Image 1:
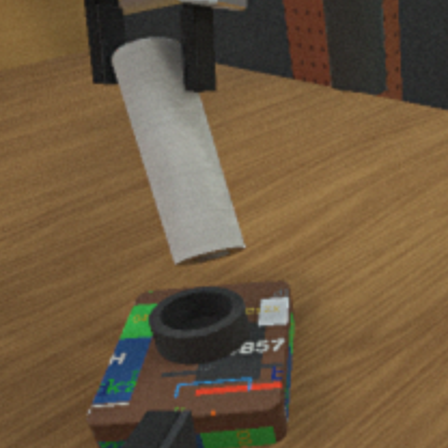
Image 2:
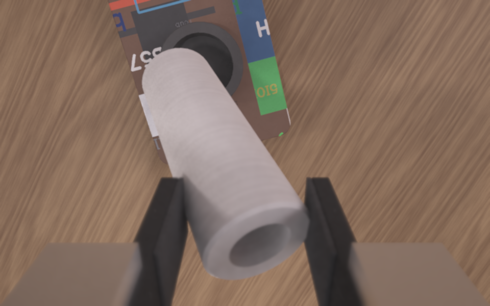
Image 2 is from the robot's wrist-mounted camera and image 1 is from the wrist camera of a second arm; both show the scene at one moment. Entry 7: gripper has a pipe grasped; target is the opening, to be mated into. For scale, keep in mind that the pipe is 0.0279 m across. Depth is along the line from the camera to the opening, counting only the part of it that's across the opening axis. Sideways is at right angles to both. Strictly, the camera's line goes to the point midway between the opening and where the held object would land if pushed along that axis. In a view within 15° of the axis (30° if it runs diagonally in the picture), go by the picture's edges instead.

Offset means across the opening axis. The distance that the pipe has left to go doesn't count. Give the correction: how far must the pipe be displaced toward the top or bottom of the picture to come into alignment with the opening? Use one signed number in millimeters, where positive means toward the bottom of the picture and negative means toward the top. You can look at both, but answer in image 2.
-6.8 mm
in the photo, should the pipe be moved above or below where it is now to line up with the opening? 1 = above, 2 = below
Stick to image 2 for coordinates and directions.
1
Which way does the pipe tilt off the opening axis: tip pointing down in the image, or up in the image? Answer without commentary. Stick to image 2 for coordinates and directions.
up
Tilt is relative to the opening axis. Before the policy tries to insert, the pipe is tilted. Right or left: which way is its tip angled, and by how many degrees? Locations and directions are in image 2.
Left, 19 degrees
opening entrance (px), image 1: x=196, y=310
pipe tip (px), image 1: x=210, y=256
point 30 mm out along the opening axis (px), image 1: x=179, y=244
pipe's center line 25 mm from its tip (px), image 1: x=191, y=195
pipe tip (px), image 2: x=178, y=81
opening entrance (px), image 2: x=201, y=66
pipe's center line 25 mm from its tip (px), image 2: x=195, y=116
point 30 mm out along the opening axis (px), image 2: x=196, y=62
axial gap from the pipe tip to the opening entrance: 21.4 mm
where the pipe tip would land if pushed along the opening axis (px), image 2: x=183, y=81
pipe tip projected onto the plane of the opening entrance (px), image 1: x=221, y=302
